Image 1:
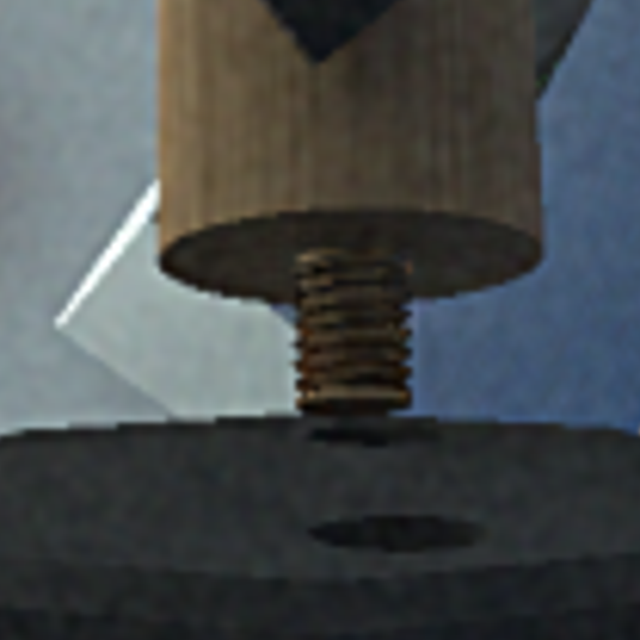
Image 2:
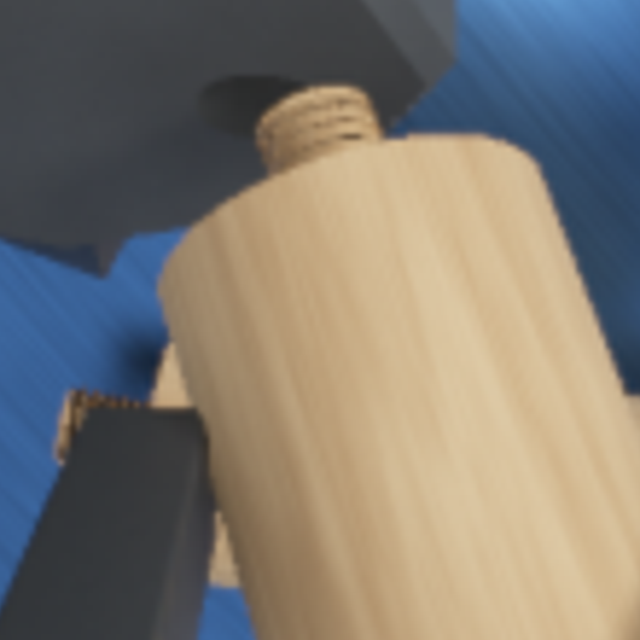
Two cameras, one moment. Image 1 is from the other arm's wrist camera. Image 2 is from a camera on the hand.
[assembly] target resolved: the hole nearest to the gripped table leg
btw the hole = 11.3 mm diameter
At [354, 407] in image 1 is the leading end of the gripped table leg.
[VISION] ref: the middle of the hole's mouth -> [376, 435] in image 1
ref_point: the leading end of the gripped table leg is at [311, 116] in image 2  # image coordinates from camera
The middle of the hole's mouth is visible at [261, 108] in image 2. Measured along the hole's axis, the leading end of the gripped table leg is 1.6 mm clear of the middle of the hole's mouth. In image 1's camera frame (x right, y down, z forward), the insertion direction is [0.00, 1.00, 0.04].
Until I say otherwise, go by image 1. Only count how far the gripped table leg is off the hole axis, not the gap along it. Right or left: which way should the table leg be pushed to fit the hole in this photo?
It should be pushed to the right.
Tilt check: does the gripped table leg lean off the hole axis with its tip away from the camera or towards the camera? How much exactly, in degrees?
Towards, 18°
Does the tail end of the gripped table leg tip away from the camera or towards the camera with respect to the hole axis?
Away
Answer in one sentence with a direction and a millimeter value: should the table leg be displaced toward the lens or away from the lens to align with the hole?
It should be displaced 4.3 mm toward the lens.
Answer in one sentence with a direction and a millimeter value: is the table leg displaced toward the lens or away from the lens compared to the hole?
It is displaced 4.3 mm away from the lens.
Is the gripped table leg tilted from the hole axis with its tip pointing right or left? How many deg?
Right, 1°
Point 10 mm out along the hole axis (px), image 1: [375, 307]
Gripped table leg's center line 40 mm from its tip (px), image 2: [460, 565]
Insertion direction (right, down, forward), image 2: [0.01, -0.89, 0.46]
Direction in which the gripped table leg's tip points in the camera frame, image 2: [-0.31, -0.85, 0.43]
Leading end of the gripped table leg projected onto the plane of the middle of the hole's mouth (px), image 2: [312, 100]
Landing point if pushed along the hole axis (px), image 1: [354, 427]
